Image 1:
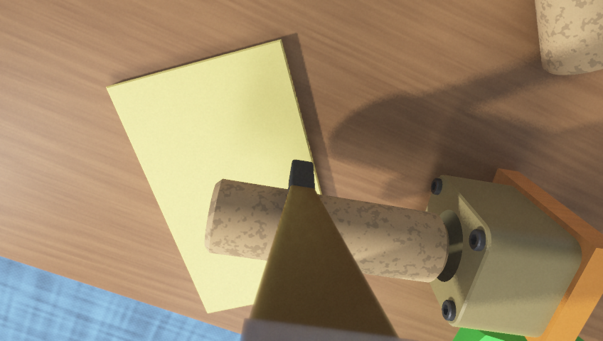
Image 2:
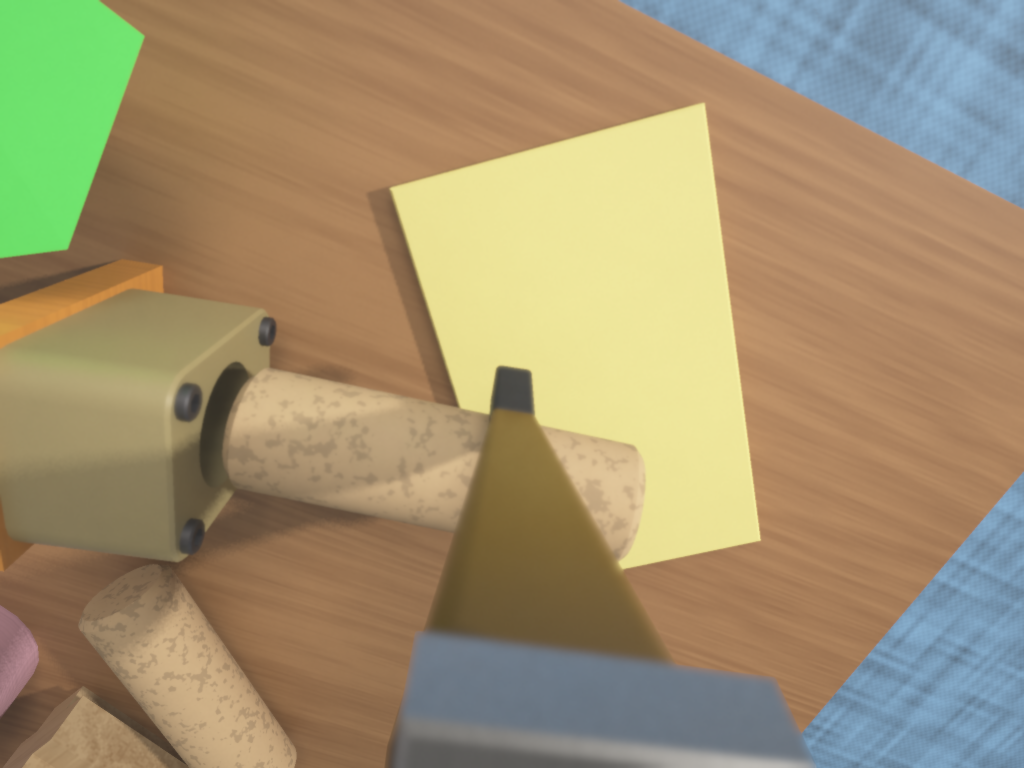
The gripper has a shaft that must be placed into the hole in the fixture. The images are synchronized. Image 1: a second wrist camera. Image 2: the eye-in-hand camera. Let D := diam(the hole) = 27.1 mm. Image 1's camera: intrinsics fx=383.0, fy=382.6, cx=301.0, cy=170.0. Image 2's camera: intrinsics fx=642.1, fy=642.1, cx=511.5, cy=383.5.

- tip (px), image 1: (433, 247)
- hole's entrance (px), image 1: (445, 245)
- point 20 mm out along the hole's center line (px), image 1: (393, 237)
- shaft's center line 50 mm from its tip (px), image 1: (304, 228)
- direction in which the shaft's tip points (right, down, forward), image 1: [0.98, 0.16, 0.13]
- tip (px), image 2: (247, 425)
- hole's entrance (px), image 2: (227, 424)
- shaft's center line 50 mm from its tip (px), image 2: (478, 474)
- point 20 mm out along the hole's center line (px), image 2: (321, 437)
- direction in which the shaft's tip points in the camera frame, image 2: [-0.98, -0.21, -0.03]
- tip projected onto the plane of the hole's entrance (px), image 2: (225, 422)
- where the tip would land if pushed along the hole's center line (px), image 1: (445, 249)
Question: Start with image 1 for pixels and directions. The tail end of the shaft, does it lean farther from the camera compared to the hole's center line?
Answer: no
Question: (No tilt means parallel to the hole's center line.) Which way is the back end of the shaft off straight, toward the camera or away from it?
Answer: Toward the camera, by 4°.
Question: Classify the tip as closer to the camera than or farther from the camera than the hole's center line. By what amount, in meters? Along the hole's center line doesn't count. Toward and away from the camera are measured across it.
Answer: closer, 0.001 m
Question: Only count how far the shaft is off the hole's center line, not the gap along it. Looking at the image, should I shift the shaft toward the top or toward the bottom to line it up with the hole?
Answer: Shift it toward the top of the image.
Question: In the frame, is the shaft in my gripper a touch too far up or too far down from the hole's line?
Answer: down
